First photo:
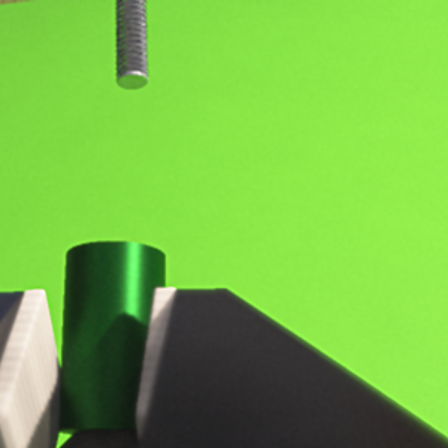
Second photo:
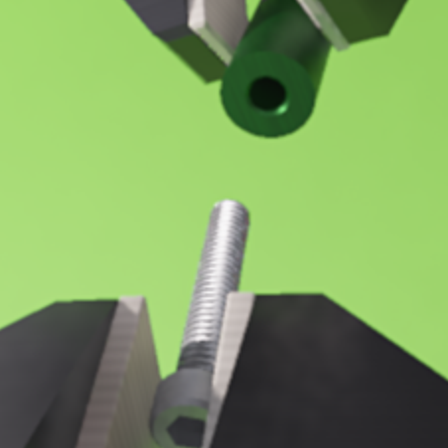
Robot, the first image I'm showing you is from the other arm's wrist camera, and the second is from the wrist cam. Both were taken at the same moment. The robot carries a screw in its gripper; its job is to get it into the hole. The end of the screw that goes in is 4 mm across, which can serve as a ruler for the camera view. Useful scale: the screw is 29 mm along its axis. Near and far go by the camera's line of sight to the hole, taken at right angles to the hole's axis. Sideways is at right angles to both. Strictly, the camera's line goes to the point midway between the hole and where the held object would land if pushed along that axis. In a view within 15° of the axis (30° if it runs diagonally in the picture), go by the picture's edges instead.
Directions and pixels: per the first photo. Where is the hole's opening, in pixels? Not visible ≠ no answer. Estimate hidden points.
[115, 256]
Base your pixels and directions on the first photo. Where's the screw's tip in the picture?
[132, 82]
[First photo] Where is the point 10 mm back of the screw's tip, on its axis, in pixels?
[131, 15]
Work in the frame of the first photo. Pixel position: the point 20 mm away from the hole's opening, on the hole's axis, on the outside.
[124, 93]
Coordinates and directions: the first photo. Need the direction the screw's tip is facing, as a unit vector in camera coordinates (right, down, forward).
[0.07, 0.99, -0.14]
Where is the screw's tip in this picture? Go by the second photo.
[230, 216]
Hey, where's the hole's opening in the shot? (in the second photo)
[267, 95]
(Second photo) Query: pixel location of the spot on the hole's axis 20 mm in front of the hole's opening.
[234, 186]
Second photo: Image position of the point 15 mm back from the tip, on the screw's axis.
[211, 313]
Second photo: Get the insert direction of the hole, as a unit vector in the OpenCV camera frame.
[0.08, -0.70, 0.71]
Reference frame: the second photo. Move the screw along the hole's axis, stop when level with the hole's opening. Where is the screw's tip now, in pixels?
[268, 110]
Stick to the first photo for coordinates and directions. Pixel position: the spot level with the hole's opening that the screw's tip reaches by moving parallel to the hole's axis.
[123, 260]
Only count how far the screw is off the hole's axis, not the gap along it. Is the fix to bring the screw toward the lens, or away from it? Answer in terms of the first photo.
Toward the lens, 1.6 mm.
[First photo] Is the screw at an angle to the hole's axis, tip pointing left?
No
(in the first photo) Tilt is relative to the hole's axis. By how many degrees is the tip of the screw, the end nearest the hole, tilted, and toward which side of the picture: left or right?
4° to the right
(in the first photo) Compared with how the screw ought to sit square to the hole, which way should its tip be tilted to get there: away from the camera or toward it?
Away from the camera
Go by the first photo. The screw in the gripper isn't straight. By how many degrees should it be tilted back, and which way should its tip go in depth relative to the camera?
2°, tip away from the camera
